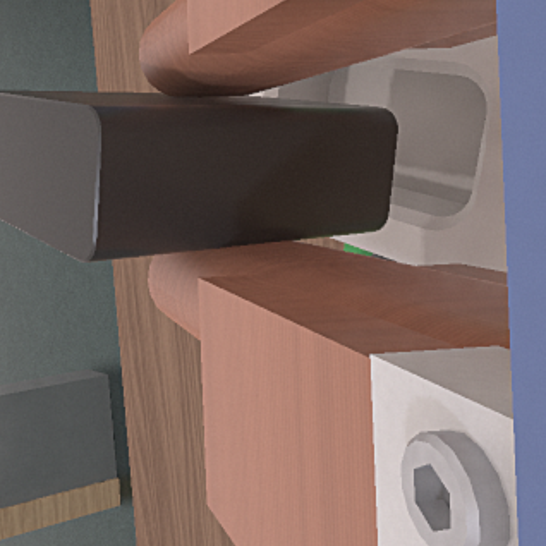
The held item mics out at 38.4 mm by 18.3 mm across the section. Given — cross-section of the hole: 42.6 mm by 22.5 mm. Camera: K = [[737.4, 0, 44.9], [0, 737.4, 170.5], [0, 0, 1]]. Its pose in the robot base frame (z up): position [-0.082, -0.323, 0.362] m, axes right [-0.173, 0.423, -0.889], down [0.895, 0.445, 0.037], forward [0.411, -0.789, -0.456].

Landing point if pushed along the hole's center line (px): x=361, y=153
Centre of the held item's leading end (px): x=292, y=155

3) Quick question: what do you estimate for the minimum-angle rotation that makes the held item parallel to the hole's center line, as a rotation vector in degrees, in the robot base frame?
[0, 0, 0]

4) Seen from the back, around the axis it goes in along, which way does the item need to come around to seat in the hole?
Clockwise
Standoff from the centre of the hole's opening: 16.2 mm

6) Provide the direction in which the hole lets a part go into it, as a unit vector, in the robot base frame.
[0.00, 0.00, -1.00]
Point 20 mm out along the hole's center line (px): x=269, y=132

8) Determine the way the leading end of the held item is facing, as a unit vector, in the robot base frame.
[0.00, 0.00, -1.00]

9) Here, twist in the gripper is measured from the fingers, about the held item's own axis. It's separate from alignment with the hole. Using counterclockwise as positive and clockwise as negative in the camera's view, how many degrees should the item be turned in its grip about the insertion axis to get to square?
+10°

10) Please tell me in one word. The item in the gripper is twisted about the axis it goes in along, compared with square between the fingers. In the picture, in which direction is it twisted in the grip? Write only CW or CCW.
CW

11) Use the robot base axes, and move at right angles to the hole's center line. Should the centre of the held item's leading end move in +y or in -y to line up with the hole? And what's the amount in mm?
2.8 mm -y
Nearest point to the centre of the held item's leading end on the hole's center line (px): x=286, y=132
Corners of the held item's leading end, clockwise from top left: x=219, y=92, x=402, y=108, x=387, y=236, x=212, y=190
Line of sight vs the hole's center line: 40°
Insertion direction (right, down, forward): [0.89, -0.03, 0.46]
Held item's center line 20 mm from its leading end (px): x=195, y=158
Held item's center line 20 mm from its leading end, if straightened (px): x=195, y=158
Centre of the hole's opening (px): x=355, y=131

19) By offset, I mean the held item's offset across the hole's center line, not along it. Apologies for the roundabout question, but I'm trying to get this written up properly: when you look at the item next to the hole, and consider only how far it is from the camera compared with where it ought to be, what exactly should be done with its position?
Move it farther from the camera
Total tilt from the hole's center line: 0°
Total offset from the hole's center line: 4.1 mm
